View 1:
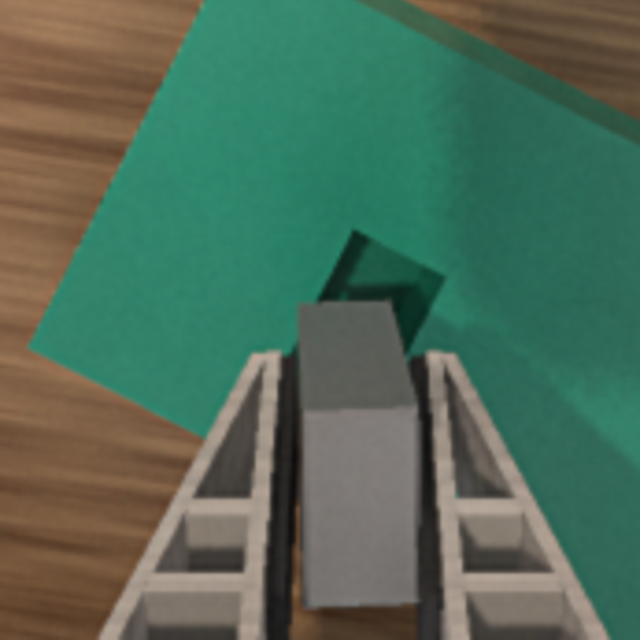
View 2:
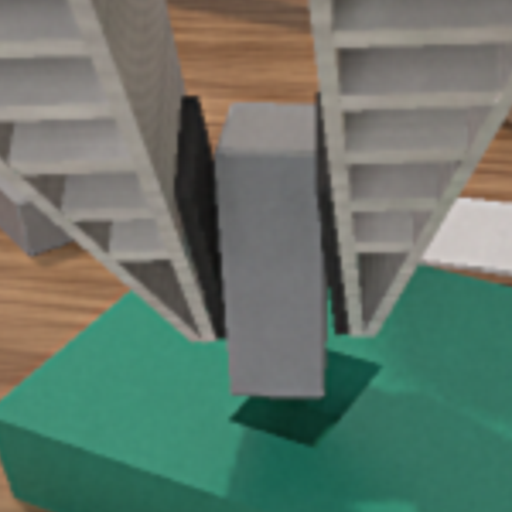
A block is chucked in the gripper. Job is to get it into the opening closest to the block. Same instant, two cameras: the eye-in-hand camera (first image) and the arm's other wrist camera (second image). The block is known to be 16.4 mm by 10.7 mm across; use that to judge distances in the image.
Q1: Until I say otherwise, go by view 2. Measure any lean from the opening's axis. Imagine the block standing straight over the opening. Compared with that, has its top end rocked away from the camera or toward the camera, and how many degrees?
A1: Away from the camera, 7 degrees.

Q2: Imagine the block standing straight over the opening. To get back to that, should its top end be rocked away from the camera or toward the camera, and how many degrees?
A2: Toward the camera, 7 degrees.

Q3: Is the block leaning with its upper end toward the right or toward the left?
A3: Its upper end is leaning toward the right.

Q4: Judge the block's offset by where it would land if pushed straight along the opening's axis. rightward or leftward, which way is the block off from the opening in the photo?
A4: leftward

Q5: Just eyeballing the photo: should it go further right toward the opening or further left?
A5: It should go further right.

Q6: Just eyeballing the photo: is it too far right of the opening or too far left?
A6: It's too far left.

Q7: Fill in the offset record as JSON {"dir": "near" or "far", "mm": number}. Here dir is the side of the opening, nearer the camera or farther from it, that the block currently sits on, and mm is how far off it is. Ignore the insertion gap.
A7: {"dir": "near", "mm": 2.5}

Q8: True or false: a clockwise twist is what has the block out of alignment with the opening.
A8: False

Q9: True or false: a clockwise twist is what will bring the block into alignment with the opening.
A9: True
